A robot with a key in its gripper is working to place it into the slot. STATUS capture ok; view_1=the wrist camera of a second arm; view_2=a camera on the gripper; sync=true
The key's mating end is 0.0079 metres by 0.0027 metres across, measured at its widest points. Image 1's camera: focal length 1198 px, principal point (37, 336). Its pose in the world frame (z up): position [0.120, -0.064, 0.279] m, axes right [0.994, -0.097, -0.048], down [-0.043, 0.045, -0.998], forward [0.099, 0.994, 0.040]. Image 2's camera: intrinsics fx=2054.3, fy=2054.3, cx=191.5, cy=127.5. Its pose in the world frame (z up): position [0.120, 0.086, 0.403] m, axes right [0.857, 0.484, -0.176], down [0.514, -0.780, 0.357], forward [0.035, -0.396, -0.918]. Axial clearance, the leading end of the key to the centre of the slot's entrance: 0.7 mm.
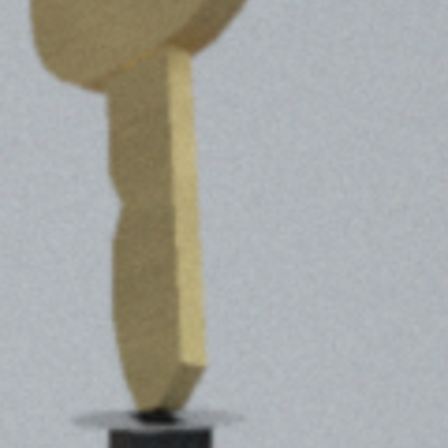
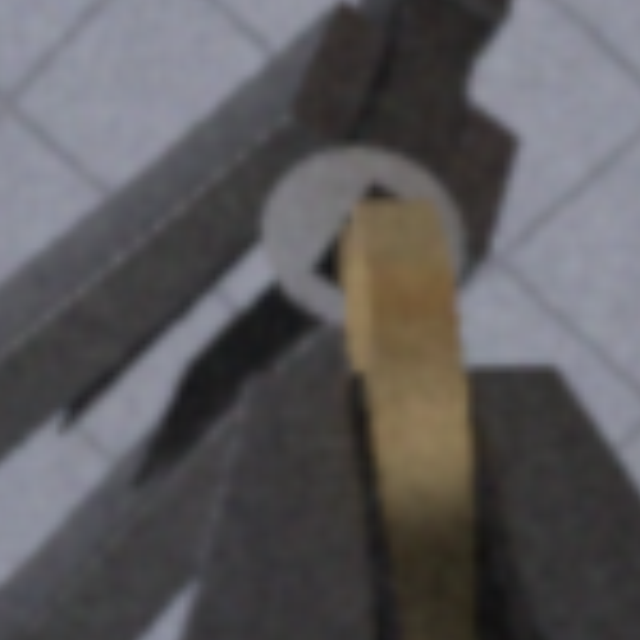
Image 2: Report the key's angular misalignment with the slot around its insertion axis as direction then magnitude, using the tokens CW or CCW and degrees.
CCW 33
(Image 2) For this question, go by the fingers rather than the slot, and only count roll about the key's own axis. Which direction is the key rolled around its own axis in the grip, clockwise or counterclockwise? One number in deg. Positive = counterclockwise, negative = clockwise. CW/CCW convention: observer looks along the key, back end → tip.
0
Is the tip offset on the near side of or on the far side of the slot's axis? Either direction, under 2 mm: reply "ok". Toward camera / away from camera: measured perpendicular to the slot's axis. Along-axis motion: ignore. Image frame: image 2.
ok
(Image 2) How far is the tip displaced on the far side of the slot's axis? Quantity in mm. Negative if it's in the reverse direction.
+0.3
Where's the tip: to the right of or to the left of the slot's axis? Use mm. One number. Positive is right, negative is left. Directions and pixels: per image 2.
+0.2
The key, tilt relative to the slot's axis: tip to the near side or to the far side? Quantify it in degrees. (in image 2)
Far side, 15 deg
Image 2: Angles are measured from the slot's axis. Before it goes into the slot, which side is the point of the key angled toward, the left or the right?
It's angled toward the left.
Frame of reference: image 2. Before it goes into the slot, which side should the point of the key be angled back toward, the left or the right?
It should be angled back toward the right.
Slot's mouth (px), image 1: (156, 419)
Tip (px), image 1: (160, 410)
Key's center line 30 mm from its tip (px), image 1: (146, 62)
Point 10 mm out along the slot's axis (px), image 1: (153, 292)
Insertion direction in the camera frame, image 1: [0.03, 1.00, 0.05]
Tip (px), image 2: (362, 248)
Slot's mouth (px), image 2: (362, 239)
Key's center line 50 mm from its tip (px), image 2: (417, 561)
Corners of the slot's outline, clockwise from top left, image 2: (372, 179), (417, 206), (352, 297), (309, 271)
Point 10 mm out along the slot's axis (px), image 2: (341, 314)
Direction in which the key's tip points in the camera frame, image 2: [0.03, -0.22, 0.98]
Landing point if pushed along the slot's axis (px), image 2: (363, 244)
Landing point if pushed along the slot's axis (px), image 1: (160, 419)
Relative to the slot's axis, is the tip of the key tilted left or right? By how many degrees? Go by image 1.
Right, 1 deg
